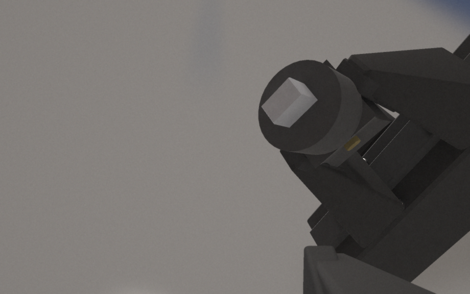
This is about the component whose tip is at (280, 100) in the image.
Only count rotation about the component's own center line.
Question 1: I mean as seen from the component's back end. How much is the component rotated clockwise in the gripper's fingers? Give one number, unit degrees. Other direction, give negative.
-8
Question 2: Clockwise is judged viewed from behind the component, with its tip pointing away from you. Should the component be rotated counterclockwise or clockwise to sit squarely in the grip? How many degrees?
Clockwise, 8°
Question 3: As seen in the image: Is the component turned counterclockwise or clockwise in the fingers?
Clockwise
